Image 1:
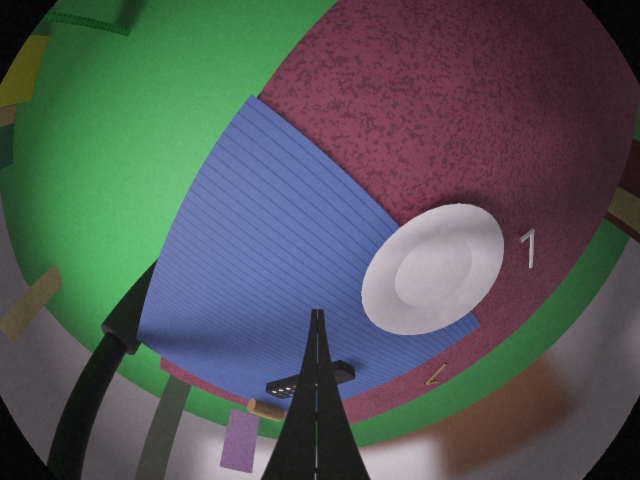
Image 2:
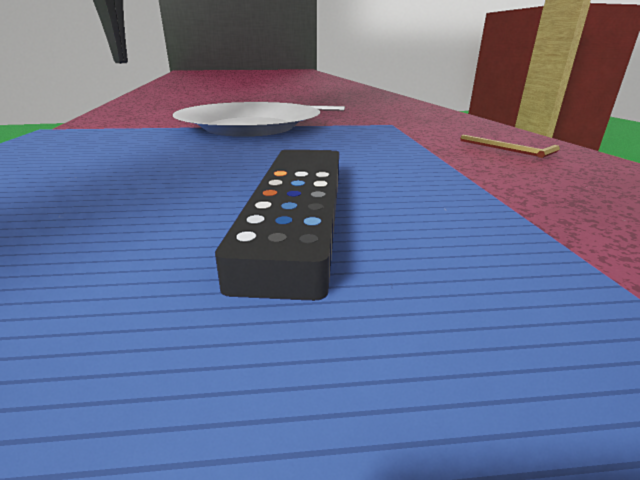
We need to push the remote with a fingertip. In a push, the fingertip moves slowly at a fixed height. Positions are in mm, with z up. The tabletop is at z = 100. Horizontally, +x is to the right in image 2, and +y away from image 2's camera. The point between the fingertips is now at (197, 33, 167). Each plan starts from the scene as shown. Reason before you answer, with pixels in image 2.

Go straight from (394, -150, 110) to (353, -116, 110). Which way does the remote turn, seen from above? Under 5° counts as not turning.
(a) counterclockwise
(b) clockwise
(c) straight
Center of mass: (297, 200)
Path: (372, 207) to (292, 184)
Looking along the push, its line passes 14 mm right of the center of mass.
Pushing on the right turns it counterclockwise.
Answer: a

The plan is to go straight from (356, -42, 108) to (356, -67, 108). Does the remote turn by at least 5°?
Center of mass: (297, 200)
Path: (303, 154) to (302, 163)
The line of the push goes through the center of mass.
That leaves almost no lever to turn it.
Answer: No

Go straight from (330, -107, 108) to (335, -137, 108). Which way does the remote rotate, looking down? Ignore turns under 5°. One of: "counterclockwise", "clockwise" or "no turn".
Center of mass: (297, 200)
Path: (256, 182) to (256, 200)
Looking along the push, its line passes 21 mm right of the center of mass.
The fingertip meets that side 77° from head-on, so it slides along it, and the force ends up near the center of mass.
Answer: no turn

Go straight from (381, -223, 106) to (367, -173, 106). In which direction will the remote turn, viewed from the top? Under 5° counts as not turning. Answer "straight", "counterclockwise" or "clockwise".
Center of mass: (297, 200)
Path: (358, 303) to (317, 234)
Looking along the push, its line passes 1 mm right of the center of mass.
The fingertip meets that side 71° from head-on, so it slides along it, and the force ends up left of the center of mass.
That turns it clockwise.
Answer: clockwise

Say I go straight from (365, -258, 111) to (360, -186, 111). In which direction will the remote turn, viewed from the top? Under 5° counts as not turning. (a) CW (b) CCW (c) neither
Center of mass: (297, 200)
Path: (306, 371) to (299, 237)
The line of the push goes through the center of mass.
That leaves almost no lever to turn it.
Answer: c

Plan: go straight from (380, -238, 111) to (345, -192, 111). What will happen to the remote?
Center of mass: (297, 200)
Path: (358, 317) to (260, 243)
Looking along the push, its line passes 42 mm left of the center of mass.
Pushing on the left turns it clockwise.
Answer: It slides, and turns clockwise by about 10° (seen from above).

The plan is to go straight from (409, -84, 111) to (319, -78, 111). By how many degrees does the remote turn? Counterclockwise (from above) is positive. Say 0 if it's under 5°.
Center of mass: (297, 200)
Path: (381, 167) to (246, 164)
Looking along the push, its line passes 56 mm right of the center of mass.
Pushing on the right turns it counterclockwise.
Answer: 38
